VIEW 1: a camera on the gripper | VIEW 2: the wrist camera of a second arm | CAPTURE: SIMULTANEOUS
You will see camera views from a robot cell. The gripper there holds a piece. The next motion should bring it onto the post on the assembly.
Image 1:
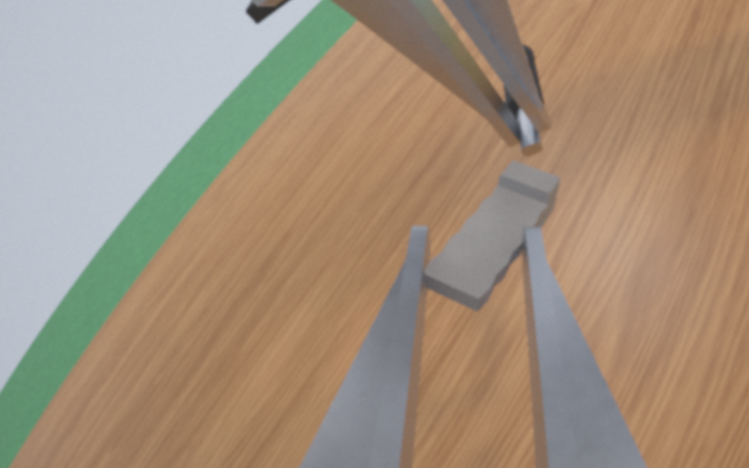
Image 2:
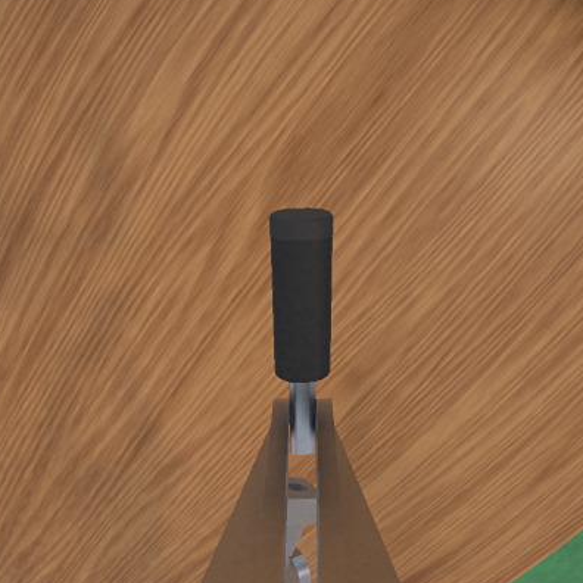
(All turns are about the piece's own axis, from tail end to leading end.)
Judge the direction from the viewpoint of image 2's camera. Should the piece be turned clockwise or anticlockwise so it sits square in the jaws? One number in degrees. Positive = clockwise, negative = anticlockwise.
+6

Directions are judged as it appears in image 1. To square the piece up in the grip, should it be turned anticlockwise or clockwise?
anticlockwise

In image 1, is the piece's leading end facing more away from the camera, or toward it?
away

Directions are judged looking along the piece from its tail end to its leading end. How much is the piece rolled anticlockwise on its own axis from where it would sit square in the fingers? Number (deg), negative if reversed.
-6

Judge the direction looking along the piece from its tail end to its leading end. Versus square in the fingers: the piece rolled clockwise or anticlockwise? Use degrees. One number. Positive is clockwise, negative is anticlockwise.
+6
